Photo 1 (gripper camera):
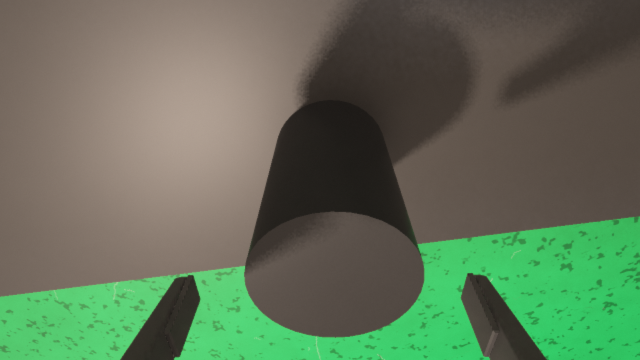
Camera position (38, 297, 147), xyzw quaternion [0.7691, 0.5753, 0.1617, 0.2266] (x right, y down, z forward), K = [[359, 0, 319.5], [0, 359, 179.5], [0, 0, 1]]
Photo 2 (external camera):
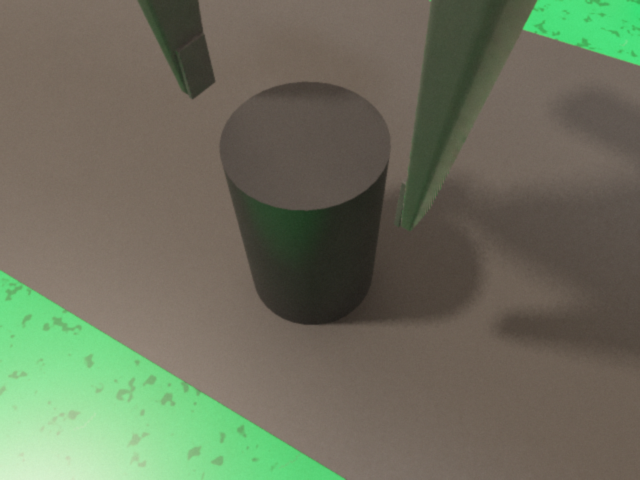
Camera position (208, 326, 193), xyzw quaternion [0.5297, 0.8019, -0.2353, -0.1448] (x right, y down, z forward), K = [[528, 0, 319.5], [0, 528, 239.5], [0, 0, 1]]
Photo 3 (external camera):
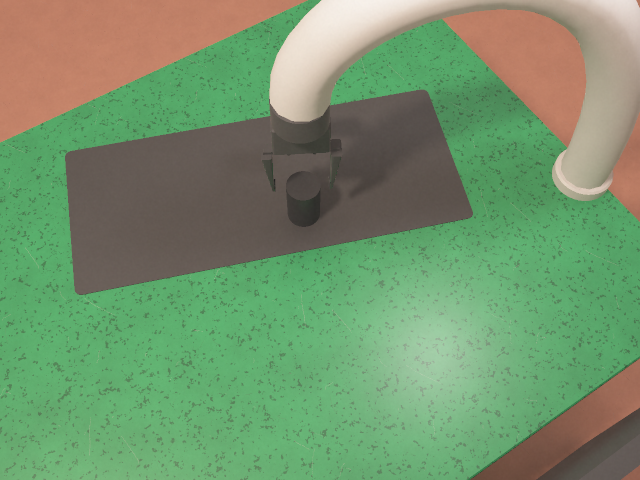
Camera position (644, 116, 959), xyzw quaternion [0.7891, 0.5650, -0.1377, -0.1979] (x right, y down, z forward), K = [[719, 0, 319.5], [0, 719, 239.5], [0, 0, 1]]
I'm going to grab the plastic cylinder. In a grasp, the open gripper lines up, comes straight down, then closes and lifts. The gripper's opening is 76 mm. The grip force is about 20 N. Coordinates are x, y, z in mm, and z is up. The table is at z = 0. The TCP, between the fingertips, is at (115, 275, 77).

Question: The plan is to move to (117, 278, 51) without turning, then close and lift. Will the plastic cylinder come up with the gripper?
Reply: Yes.

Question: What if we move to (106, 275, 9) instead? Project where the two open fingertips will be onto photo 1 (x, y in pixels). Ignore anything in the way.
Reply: (234, 150) and (410, 147)

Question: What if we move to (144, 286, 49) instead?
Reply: (277, 274) and (474, 273)
